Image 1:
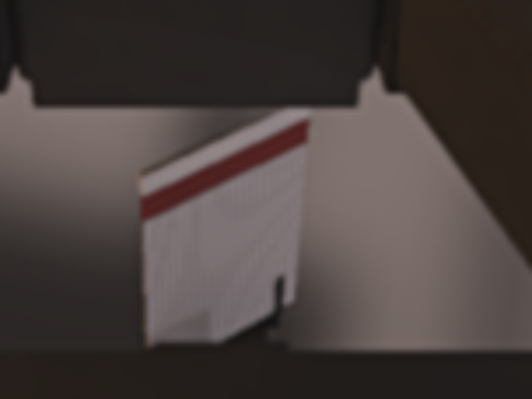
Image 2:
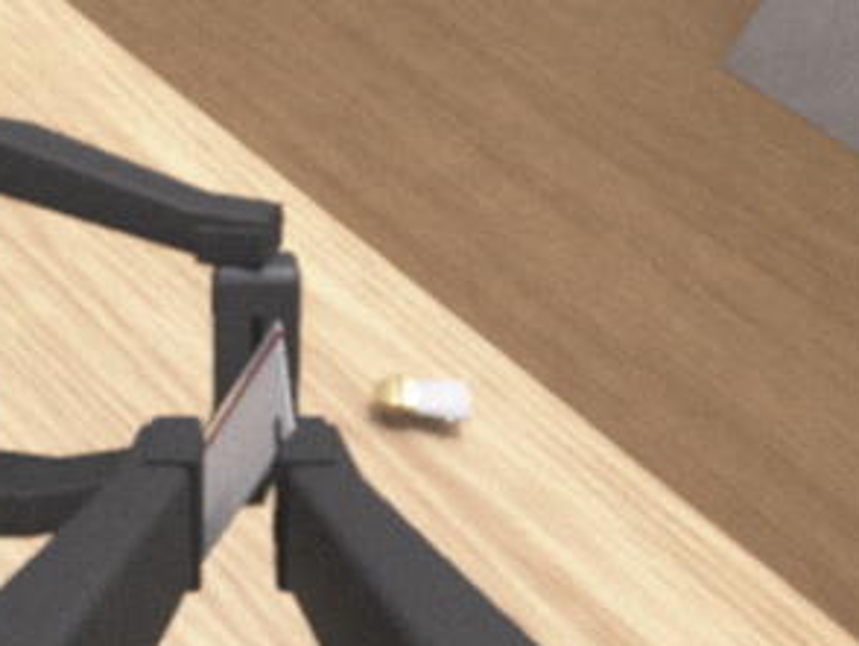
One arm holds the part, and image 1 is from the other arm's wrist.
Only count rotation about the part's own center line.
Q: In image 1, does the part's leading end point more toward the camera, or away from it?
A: Toward
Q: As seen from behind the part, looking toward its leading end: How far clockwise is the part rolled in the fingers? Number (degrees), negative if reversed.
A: +31
